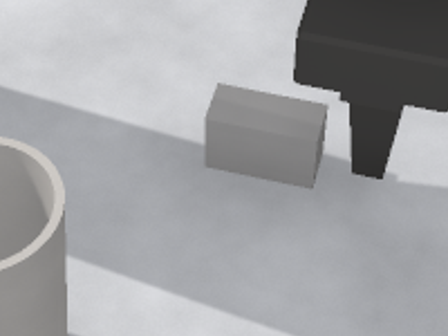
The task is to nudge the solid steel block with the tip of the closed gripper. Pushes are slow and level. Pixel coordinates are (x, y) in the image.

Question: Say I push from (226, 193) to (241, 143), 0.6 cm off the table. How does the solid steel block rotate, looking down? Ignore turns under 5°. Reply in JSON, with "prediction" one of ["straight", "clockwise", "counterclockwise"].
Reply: {"prediction": "clockwise"}
